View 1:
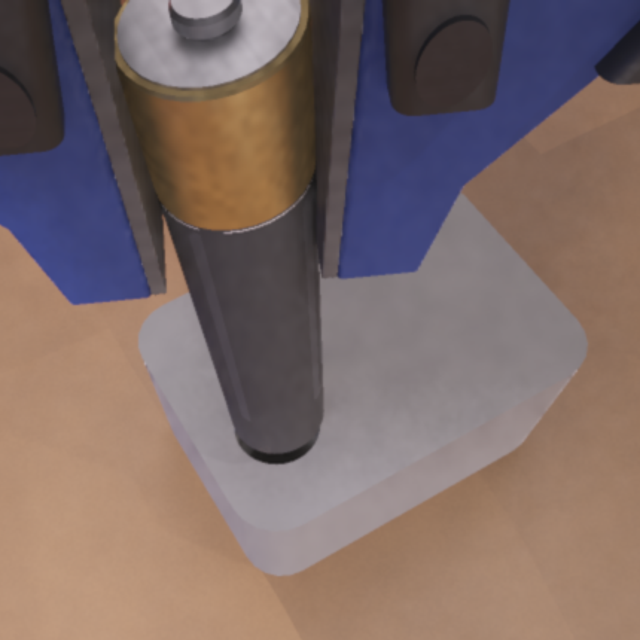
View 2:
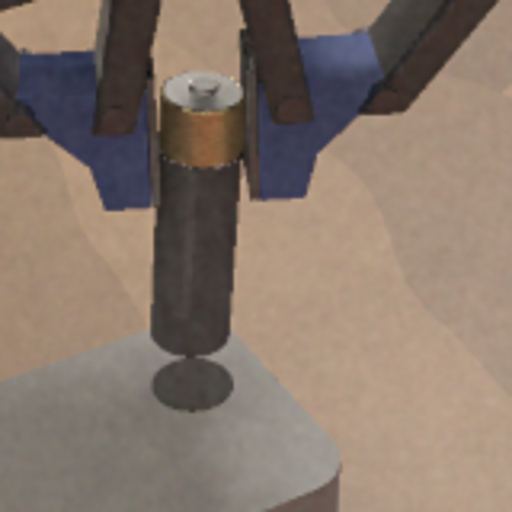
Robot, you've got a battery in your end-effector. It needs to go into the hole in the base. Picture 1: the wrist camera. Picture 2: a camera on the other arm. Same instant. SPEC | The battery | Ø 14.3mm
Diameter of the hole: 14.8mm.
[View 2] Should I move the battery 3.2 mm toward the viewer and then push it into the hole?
Not yet. Tilt the battery's top 3° to the left, pivoting on its lower end. Then make that move, and guide it straight in.
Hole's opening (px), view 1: (277, 425)
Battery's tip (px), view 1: (277, 412)
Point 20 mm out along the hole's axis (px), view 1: (271, 348)
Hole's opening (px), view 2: (192, 384)
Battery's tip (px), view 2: (189, 333)
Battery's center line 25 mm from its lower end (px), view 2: (196, 217)
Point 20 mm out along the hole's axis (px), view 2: (191, 294)
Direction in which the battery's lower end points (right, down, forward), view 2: [-0.05, 0.88, 0.47]
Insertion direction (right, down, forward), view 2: [0.02, 0.88, 0.48]
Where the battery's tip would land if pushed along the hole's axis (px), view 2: (190, 372)
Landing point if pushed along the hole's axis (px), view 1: (279, 442)
